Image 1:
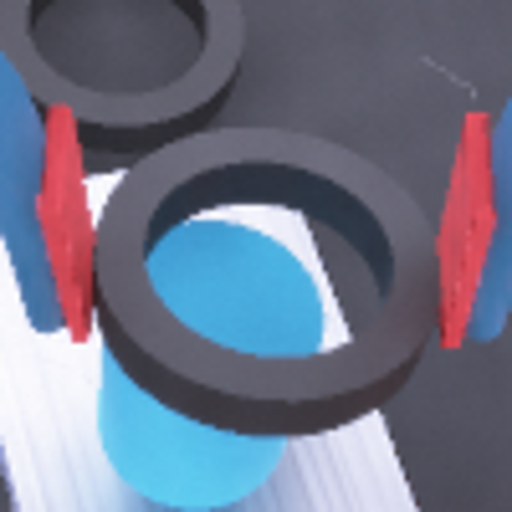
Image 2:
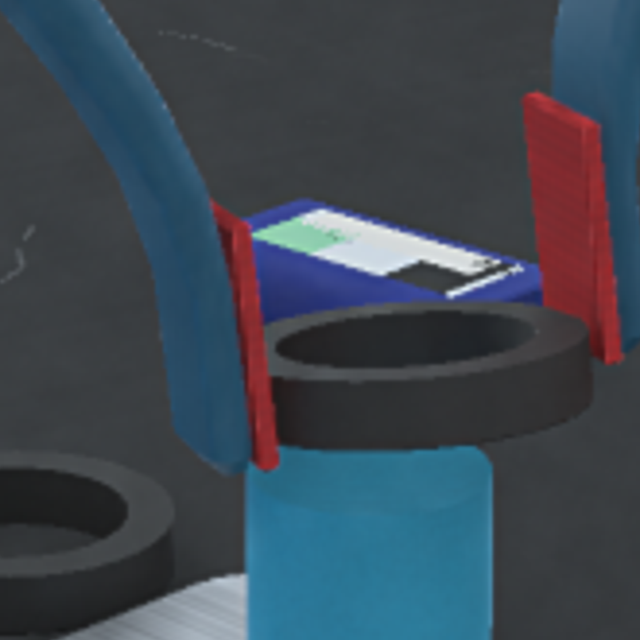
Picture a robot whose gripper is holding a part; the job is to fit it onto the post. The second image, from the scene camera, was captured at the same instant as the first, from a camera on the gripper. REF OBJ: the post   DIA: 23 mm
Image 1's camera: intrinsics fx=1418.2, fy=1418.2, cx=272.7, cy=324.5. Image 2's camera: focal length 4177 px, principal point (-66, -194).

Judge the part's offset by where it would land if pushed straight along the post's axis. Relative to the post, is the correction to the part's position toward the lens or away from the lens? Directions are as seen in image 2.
Toward the lens
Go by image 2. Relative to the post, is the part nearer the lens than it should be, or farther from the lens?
Farther
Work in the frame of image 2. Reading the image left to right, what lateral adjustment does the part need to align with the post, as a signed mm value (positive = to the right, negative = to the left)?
-4 mm
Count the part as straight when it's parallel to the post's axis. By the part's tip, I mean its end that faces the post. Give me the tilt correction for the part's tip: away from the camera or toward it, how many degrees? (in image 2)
Away from the camera, 8°
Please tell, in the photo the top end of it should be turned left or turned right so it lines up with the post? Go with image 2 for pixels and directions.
right
